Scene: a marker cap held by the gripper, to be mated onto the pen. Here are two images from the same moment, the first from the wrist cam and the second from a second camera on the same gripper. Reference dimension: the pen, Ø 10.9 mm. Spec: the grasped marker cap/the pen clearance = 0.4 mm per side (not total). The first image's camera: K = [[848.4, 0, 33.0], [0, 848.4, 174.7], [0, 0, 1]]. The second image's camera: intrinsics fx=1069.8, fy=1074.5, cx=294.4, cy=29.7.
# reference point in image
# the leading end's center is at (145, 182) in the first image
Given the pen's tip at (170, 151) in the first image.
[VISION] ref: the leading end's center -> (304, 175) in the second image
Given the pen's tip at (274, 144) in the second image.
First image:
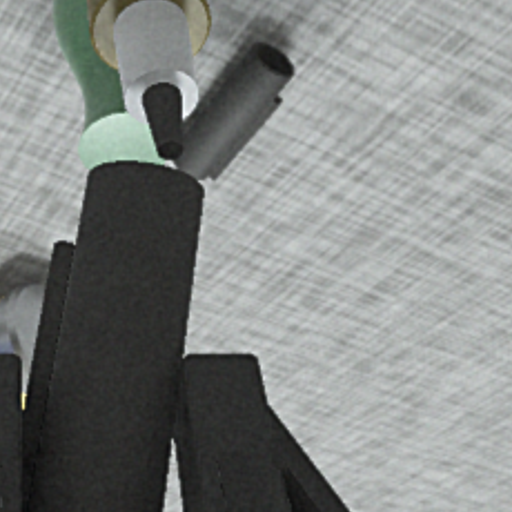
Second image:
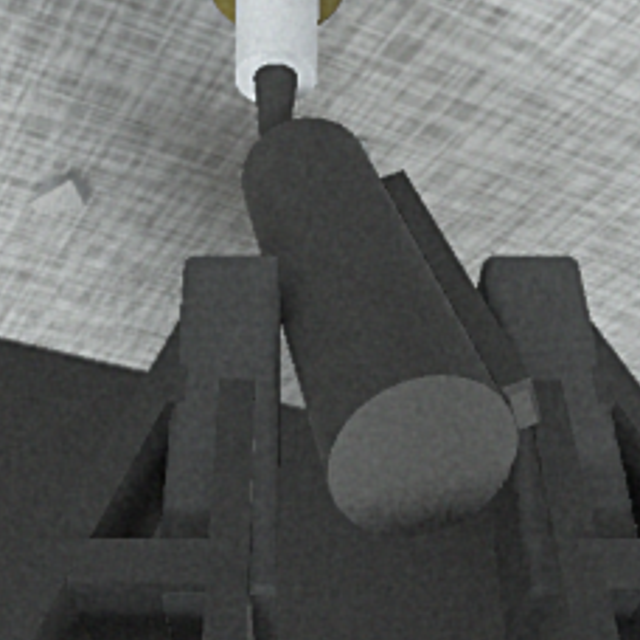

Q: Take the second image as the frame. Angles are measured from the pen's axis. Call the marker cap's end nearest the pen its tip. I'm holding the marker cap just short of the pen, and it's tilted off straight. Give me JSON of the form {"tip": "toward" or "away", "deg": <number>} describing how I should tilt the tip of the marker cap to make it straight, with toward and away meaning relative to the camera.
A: {"tip": "toward", "deg": 25}
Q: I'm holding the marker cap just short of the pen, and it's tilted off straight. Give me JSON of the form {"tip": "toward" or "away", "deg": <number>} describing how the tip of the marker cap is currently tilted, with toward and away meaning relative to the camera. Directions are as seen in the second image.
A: {"tip": "away", "deg": 25}
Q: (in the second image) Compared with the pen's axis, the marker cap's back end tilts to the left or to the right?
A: Right
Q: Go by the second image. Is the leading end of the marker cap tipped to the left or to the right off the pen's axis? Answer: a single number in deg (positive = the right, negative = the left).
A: -11
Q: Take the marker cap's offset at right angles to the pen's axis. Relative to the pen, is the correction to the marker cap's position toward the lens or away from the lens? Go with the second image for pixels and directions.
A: Away from the lens
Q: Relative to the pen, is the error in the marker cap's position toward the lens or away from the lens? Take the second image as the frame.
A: Toward the lens
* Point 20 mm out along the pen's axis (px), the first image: (191, 279)
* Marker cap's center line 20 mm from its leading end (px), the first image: (120, 346)
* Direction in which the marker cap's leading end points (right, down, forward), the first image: [0.19, -0.93, 0.33]
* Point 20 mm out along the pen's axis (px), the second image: (271, 301)
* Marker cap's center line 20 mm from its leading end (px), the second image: (346, 274)
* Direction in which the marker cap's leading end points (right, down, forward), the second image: [-0.19, -0.34, 0.92]
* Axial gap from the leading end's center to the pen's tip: 4.8 mm
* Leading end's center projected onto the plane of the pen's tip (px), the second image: (304, 141)
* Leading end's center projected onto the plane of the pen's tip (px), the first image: (142, 155)
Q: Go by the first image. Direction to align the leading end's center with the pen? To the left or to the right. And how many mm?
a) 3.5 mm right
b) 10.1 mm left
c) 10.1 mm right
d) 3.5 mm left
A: a
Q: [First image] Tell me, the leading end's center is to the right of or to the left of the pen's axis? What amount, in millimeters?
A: 3.5 mm left
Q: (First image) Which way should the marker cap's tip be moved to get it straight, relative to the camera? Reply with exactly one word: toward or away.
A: away
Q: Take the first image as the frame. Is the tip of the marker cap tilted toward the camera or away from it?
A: toward
